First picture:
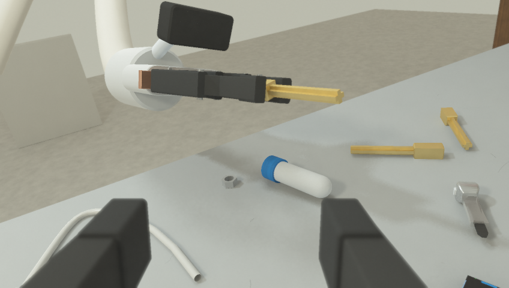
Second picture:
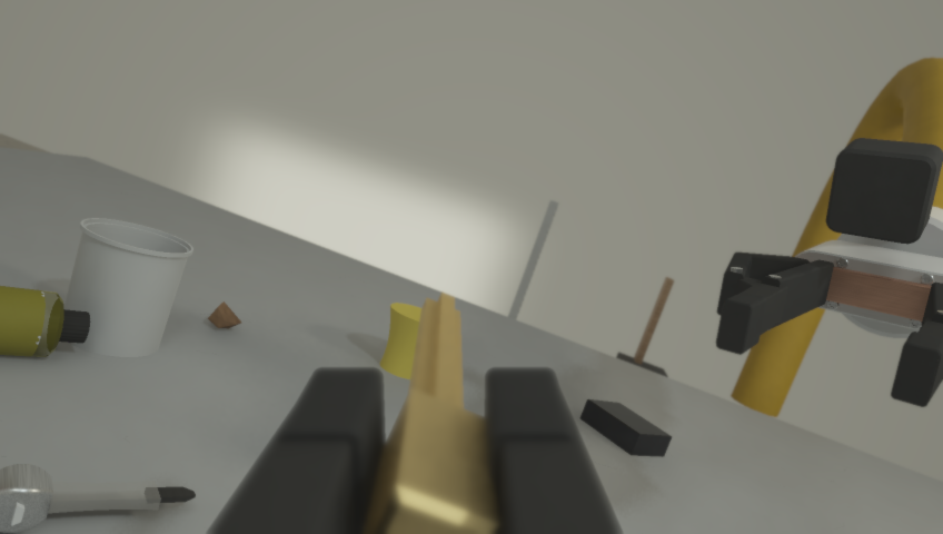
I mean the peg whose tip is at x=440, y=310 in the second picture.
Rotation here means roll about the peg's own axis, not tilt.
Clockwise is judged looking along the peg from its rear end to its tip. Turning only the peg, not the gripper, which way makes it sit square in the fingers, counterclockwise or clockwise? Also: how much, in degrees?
Counterclockwise, 24°

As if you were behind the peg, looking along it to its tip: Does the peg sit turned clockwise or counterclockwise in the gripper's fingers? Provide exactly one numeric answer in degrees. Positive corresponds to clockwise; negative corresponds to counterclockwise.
24

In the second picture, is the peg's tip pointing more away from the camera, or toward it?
Away
